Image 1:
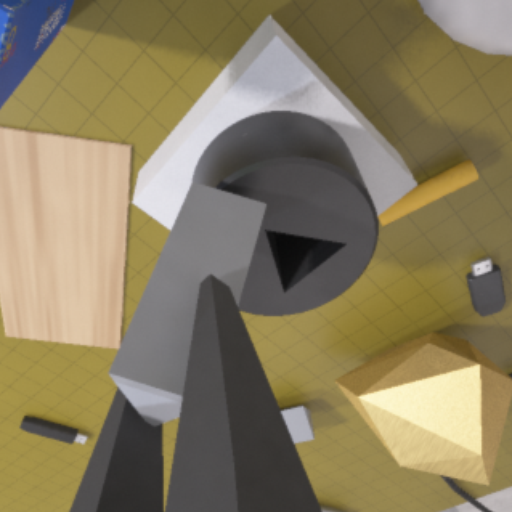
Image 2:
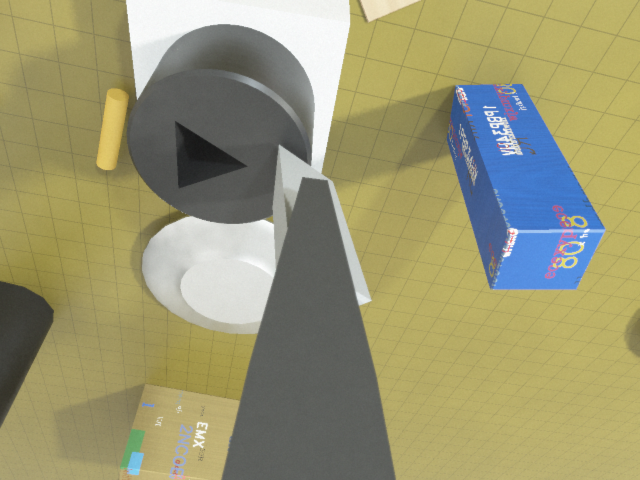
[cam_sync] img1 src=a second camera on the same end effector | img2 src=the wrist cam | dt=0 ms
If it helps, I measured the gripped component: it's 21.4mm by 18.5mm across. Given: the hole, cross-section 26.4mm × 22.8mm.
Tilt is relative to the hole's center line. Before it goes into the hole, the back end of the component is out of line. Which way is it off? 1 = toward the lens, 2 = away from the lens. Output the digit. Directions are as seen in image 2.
1

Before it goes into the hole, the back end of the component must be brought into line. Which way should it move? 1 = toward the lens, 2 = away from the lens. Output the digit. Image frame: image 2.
2

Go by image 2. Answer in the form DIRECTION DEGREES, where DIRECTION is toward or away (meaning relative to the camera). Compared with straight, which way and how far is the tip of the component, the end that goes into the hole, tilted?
away 16

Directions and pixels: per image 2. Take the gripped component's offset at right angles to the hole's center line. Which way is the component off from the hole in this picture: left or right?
right

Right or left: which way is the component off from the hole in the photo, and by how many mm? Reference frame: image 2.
Right, 30.3 mm

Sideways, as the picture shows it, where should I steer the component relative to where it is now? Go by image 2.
Further left

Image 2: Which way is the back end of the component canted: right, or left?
It's canted right.

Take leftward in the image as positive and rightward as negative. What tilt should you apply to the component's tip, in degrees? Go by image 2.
-3°
